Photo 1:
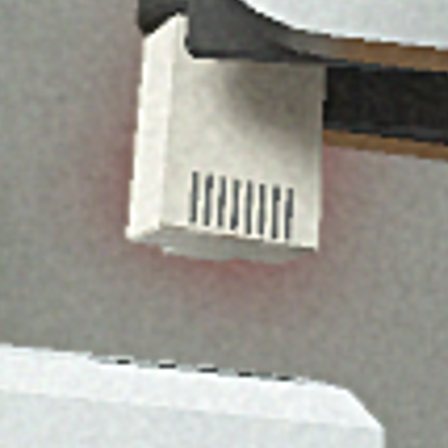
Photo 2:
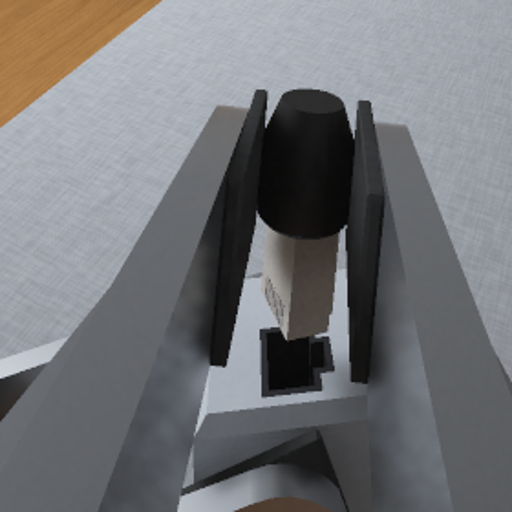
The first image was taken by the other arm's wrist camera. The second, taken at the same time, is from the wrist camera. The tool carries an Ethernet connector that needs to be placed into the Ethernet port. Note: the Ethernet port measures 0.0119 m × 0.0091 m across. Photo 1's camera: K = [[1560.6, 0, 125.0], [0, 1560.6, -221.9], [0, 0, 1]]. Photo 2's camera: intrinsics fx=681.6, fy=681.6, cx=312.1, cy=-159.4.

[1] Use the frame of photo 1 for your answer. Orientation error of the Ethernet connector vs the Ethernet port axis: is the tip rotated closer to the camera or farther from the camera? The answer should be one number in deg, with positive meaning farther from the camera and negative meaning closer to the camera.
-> -8
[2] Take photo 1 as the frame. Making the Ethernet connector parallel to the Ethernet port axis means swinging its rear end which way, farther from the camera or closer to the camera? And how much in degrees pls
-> 8° closer
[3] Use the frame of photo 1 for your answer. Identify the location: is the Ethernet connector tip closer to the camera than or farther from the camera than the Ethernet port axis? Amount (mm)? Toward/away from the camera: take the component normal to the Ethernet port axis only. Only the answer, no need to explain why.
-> 0.8 mm farther
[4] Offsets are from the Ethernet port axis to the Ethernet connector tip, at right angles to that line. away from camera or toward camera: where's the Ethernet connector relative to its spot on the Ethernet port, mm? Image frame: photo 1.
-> away from camera, 0.8 mm
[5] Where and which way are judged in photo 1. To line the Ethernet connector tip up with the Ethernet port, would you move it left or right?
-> left
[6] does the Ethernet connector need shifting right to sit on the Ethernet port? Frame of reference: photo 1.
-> no
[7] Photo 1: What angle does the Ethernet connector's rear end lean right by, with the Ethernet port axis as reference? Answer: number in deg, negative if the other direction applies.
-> -1
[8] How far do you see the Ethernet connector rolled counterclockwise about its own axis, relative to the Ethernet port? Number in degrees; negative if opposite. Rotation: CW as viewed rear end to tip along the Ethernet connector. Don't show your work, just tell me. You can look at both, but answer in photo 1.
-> 18
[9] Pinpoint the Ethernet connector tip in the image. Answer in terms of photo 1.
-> [221, 246]
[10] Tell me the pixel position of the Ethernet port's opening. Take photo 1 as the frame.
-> [192, 369]
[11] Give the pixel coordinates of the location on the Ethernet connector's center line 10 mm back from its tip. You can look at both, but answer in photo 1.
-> [230, 105]
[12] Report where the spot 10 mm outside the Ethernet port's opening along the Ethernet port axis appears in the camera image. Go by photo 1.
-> [204, 216]
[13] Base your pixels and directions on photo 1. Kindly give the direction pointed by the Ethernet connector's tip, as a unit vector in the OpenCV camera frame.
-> [-0.09, 0.89, -0.45]
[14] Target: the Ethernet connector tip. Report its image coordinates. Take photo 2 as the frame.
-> [292, 311]
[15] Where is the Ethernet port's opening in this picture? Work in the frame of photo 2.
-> [289, 358]
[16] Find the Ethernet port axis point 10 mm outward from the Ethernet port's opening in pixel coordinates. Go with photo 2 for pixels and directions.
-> [287, 294]
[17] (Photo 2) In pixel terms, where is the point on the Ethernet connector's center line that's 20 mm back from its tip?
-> [305, 181]
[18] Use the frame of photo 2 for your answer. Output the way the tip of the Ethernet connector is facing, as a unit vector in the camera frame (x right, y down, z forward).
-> [-0.09, 1.00, -0.01]
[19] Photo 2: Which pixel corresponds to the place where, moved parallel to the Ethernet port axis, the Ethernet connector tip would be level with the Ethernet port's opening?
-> [294, 364]
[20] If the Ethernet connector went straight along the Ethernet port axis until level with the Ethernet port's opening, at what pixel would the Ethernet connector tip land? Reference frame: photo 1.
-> [212, 371]
